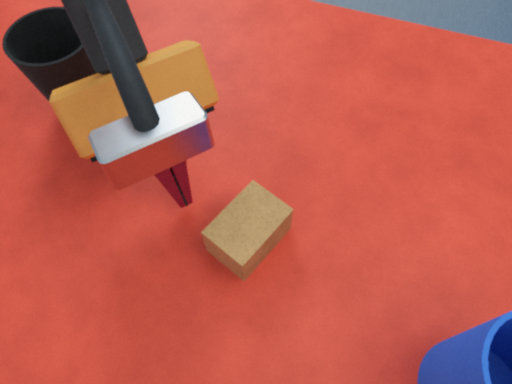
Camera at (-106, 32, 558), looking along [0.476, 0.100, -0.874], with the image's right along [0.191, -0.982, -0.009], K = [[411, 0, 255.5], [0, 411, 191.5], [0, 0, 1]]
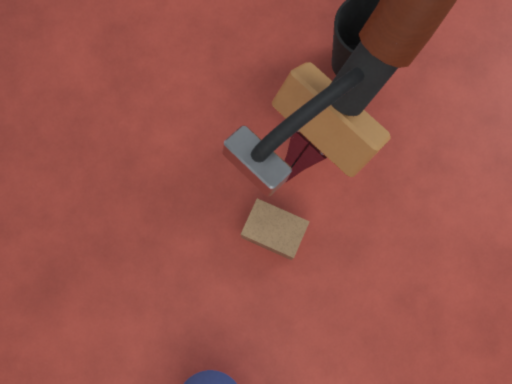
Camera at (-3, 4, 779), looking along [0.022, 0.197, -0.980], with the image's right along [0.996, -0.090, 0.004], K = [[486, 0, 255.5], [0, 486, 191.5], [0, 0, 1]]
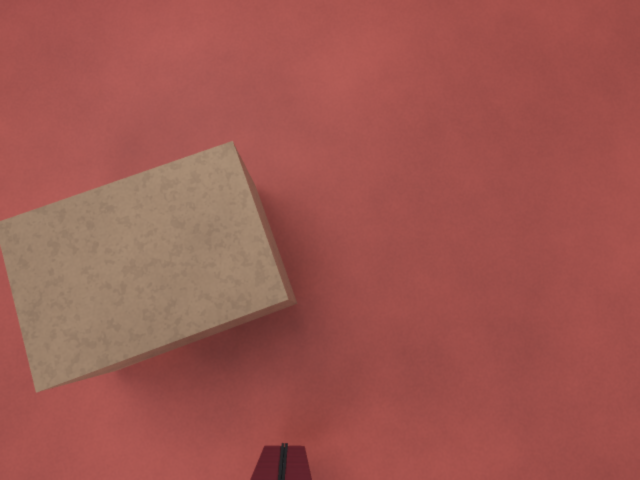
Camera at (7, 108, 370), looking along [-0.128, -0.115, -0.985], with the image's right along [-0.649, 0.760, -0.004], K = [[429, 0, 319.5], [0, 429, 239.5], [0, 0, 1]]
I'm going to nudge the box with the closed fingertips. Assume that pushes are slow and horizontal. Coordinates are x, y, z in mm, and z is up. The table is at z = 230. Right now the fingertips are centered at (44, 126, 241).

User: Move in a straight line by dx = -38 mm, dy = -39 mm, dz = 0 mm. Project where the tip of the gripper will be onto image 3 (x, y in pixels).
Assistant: (271, 266)

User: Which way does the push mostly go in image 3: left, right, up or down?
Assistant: up

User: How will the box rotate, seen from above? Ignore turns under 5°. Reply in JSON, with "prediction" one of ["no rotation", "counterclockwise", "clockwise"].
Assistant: {"prediction": "counterclockwise"}
